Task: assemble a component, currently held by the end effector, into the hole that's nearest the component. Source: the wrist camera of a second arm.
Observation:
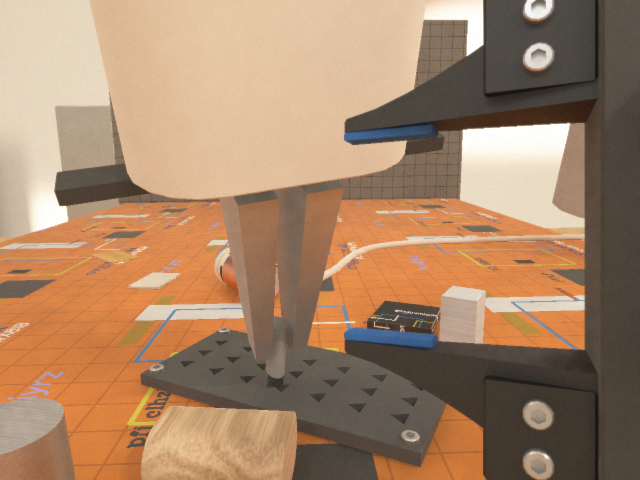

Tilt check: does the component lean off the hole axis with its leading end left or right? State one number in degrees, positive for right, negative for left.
-5.3
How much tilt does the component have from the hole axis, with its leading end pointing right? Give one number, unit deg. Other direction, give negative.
-5.3
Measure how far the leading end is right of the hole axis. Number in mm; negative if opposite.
-3.4
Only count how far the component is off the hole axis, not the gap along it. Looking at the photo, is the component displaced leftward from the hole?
Yes
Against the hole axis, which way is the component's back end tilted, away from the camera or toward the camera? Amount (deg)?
Toward, 6.6 degrees
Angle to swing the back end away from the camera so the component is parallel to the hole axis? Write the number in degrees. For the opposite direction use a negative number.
6.6
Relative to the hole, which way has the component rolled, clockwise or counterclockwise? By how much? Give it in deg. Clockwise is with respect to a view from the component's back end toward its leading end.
Hard to tell from this view: somewhere between 48.0 degrees clockwise and 20.0 degrees clockwise. I'd look again from closer, or from another side.
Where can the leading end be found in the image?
(273, 383)
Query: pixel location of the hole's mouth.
(281, 387)
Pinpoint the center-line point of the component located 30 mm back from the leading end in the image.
(278, 325)
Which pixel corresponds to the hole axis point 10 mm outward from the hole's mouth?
(280, 366)
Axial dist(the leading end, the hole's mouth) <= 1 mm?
Yes
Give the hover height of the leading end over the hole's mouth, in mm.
0.6 mm
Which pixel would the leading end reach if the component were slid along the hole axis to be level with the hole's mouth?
(273, 385)
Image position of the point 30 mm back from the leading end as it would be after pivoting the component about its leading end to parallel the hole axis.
(271, 322)
